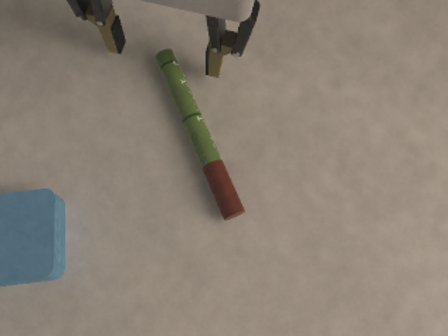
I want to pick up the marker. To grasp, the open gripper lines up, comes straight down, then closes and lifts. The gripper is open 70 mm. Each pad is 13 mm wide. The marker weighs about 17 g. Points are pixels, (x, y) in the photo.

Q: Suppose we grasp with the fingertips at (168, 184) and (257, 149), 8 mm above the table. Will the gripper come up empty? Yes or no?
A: No
